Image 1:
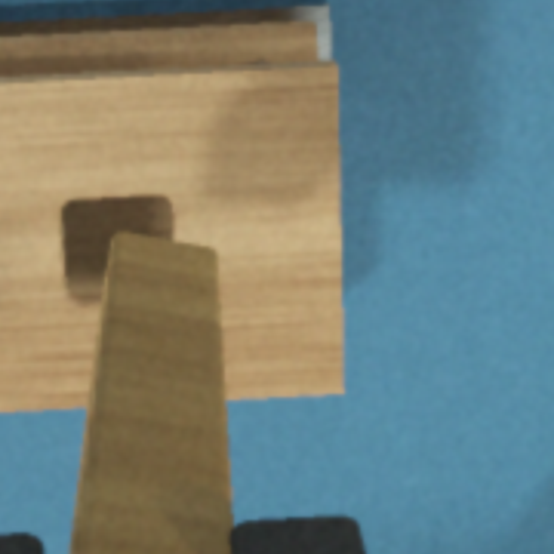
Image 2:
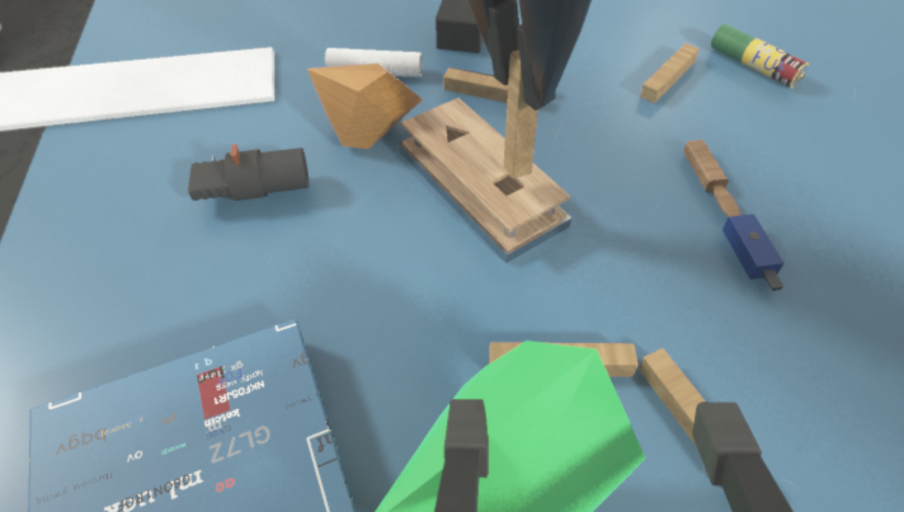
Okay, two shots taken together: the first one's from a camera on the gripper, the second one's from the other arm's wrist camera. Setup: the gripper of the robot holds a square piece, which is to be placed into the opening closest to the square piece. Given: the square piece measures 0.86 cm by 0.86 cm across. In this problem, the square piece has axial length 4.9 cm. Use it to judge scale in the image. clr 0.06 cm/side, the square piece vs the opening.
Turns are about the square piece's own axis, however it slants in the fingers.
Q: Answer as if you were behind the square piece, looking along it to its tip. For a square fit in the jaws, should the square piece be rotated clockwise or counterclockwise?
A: counterclockwise
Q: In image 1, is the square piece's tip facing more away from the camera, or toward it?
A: away
